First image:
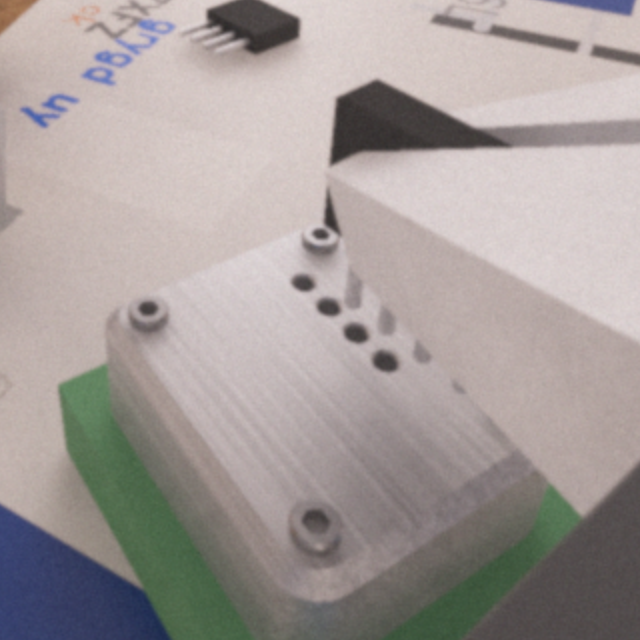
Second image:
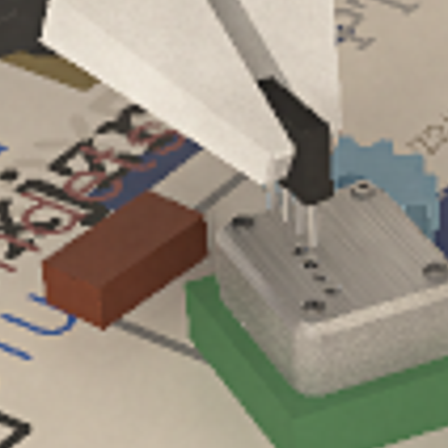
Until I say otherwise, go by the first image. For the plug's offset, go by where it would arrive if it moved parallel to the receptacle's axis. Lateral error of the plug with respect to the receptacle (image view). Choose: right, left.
Right

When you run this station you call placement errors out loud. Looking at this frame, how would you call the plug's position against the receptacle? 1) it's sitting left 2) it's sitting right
2

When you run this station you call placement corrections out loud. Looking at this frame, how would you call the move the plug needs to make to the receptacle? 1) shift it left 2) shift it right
1

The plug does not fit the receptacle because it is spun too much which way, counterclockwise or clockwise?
counterclockwise

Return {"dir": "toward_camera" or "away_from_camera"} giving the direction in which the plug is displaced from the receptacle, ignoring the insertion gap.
{"dir": "toward_camera"}
